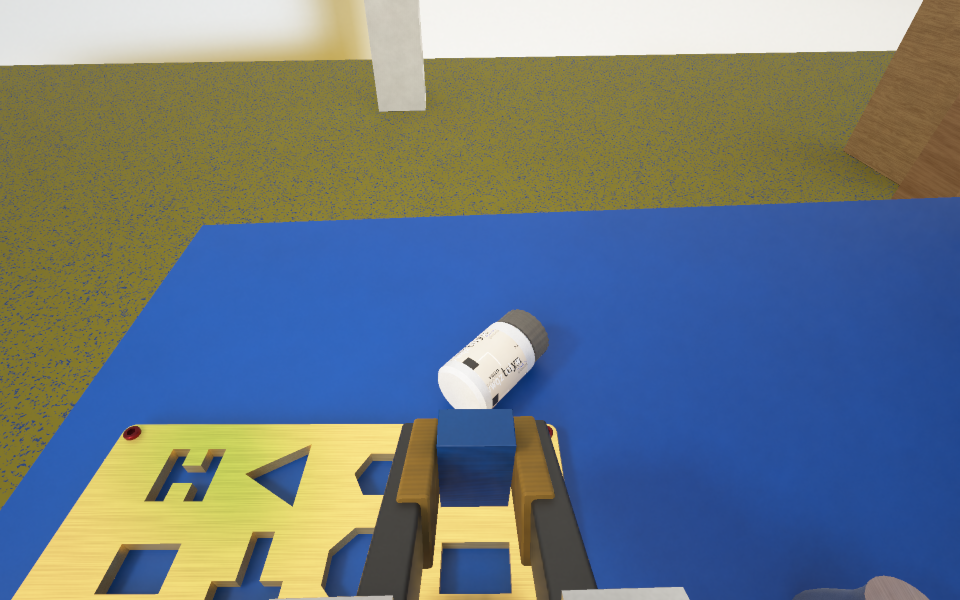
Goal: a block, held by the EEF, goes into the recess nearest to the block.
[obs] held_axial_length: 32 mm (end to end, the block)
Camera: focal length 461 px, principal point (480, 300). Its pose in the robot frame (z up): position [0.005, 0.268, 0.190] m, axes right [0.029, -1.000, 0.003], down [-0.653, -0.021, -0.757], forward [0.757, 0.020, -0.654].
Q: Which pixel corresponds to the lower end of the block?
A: (474, 488)
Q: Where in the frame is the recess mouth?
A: (475, 567)
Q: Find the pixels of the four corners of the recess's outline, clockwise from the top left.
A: (441, 542), (509, 542), (512, 593), (438, 593)
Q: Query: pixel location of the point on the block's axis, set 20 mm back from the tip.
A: (475, 452)
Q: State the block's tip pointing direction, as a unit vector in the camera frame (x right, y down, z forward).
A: [-0.03, 0.76, 0.65]
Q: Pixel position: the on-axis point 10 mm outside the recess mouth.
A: (475, 556)
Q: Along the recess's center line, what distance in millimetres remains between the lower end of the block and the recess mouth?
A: 51.6 mm
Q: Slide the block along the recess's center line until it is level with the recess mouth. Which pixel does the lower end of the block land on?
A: (474, 557)
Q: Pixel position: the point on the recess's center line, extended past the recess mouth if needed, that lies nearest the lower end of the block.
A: (475, 499)
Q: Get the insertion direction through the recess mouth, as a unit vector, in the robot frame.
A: [0.00, 0.00, -1.00]
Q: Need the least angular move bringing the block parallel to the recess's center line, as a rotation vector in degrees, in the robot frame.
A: [-1, 0, 0]
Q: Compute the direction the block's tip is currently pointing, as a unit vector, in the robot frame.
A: [0.00, 0.02, -1.00]
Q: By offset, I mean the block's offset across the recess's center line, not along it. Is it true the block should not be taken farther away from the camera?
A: Yes
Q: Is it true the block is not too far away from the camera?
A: No
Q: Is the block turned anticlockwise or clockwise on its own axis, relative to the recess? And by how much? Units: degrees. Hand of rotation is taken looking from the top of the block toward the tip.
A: anticlockwise, 1°
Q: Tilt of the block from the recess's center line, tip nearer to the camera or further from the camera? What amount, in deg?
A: 0°
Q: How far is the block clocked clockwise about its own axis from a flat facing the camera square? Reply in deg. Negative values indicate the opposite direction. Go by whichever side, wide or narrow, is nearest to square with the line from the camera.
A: -3
